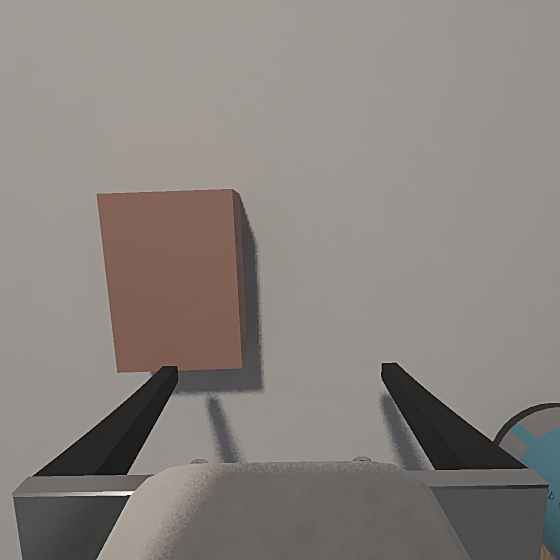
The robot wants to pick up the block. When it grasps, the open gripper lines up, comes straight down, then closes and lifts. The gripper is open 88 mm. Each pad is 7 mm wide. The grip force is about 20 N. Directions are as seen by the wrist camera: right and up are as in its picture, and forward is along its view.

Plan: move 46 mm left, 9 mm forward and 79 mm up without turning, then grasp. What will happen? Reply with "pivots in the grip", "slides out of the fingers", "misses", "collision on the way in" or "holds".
holds
